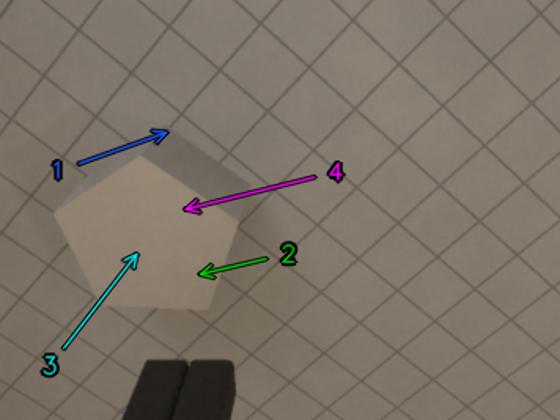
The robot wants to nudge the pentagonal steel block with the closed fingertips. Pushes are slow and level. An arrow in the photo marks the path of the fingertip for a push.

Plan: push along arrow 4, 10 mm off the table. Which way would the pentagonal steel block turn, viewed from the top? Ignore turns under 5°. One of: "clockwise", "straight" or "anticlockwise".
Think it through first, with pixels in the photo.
The push goes from [314, 177] to [186, 209].
In the photo, it goes mostly left.
The center of mass is at [159, 223]. Projected to the push's height, it's at [164, 214].
The push's line passes through the center of mass.
Pushing left, through the center of mass, slides it with almost no turn.
Answer: straight
